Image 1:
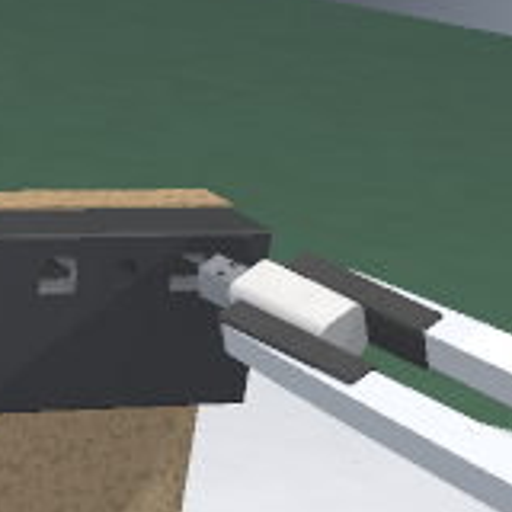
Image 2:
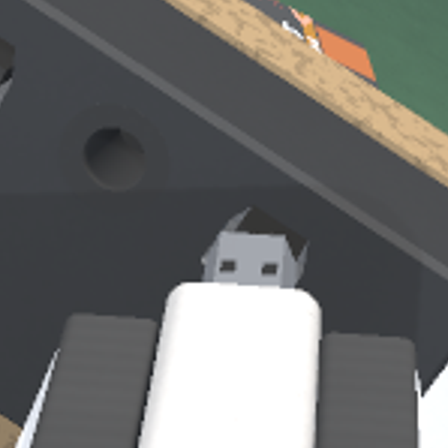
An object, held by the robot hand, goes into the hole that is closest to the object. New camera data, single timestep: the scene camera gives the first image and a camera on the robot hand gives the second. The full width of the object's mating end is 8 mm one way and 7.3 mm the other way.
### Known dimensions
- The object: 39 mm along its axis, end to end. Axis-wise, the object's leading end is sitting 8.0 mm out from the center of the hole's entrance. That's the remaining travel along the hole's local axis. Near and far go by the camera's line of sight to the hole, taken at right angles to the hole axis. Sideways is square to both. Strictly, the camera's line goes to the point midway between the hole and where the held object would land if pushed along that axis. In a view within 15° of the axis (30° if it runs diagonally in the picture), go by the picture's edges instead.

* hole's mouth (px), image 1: (188, 272)
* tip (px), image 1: (210, 273)
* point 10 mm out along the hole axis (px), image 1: (213, 286)
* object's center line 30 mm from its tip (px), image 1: (313, 323)
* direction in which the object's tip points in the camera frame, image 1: [-0.56, -0.36, 0.75]
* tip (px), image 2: (251, 267)
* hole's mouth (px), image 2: (259, 255)
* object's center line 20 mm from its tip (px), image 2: (234, 405)
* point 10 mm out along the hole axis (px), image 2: (233, 296)
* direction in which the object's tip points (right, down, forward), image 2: [0.06, -0.51, 0.86]
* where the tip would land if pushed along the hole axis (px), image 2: (271, 236)
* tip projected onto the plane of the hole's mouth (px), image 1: (190, 262)

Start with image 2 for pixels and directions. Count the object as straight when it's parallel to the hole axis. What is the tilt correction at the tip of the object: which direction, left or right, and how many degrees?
Right, 10°

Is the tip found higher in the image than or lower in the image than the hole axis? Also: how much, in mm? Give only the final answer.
higher, 2.0 mm

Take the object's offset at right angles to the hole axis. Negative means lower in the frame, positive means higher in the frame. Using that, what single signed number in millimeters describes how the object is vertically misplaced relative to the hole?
+2.0 mm

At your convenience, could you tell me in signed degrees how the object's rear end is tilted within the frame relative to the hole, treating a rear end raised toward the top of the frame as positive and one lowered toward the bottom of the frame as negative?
-10°

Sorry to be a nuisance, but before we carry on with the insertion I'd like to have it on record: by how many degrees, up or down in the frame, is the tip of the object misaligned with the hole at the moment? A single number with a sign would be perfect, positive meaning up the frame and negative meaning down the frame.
+10°

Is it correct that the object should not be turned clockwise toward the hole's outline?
No

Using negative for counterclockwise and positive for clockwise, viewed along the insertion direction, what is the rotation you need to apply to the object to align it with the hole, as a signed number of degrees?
+27°

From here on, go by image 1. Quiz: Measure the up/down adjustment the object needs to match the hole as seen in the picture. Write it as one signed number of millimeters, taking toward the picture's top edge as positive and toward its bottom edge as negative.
-2.1 mm

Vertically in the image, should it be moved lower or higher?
Lower
